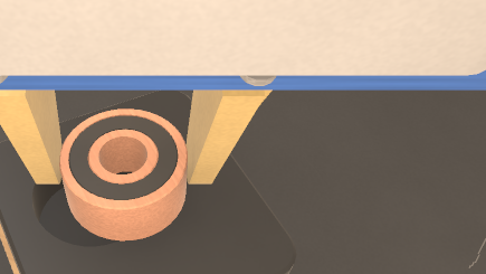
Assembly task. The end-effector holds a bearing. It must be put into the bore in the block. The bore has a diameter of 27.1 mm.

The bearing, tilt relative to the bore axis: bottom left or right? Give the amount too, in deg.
3 degrees right
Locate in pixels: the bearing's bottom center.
(126, 189)
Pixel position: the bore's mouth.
(92, 194)
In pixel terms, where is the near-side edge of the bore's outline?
(93, 246)
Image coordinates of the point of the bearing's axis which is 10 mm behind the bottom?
(123, 161)
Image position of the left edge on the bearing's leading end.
(67, 193)
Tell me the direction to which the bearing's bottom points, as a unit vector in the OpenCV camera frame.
[0.06, 0.57, 0.82]
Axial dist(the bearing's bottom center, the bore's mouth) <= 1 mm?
yes
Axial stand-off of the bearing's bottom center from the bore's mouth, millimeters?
1 mm
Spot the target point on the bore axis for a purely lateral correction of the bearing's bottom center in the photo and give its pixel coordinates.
(92, 191)
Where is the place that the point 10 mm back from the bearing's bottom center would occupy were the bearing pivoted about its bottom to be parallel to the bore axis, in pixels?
(126, 161)
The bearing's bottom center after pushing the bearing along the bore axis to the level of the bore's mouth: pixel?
(126, 191)
